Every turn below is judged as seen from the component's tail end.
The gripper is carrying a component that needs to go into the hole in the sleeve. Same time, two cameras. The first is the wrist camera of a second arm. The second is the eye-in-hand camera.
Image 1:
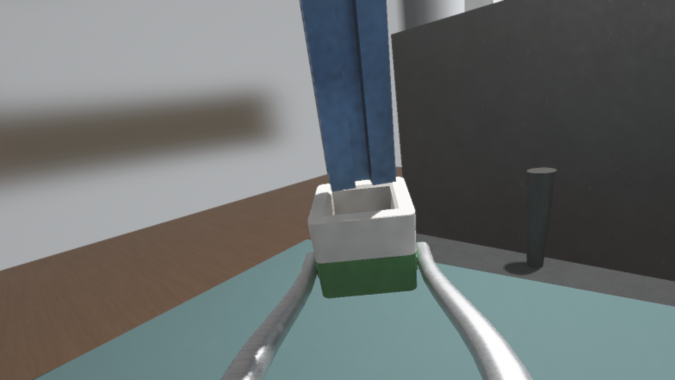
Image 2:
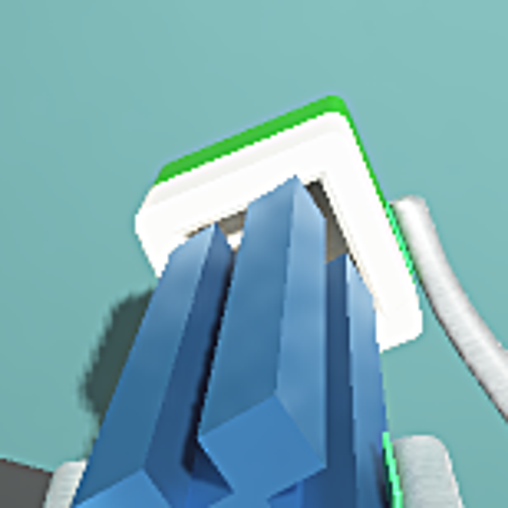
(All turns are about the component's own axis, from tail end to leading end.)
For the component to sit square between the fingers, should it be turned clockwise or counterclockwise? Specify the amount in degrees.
clockwise, 27.6°
